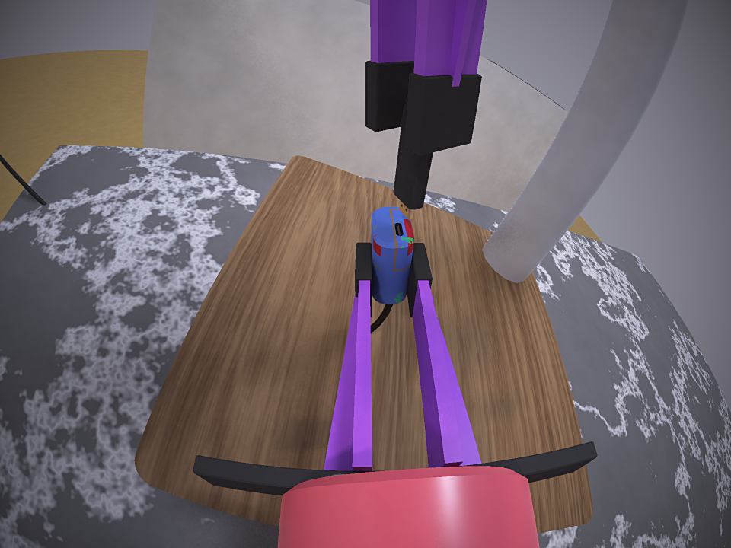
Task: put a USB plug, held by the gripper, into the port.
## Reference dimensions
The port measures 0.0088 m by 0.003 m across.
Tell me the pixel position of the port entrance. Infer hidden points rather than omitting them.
[398, 229]

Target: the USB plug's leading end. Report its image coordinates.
[405, 214]

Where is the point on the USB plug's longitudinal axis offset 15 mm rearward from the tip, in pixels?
[410, 181]

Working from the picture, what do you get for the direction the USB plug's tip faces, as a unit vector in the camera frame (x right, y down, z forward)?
[-0.05, 0.69, 0.72]

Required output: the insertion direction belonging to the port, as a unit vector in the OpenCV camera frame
[0.00, 0.69, 0.72]

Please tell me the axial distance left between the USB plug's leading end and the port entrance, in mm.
7

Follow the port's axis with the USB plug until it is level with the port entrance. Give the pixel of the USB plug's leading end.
[404, 227]

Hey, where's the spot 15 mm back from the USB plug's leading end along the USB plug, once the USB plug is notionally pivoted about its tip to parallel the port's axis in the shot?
[408, 181]

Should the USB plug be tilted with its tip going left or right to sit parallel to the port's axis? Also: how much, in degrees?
3 deg right

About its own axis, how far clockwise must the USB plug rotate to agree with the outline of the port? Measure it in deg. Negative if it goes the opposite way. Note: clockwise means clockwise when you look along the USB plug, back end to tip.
24

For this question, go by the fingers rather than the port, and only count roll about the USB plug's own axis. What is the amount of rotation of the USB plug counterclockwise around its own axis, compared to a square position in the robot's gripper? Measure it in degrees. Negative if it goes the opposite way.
-6

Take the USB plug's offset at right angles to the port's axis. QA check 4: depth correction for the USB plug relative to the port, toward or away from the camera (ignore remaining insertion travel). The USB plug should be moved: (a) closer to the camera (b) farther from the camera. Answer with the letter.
a

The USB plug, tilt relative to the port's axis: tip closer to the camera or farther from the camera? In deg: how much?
1 deg closer

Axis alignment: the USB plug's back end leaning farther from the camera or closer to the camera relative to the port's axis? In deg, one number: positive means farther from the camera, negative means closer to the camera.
1
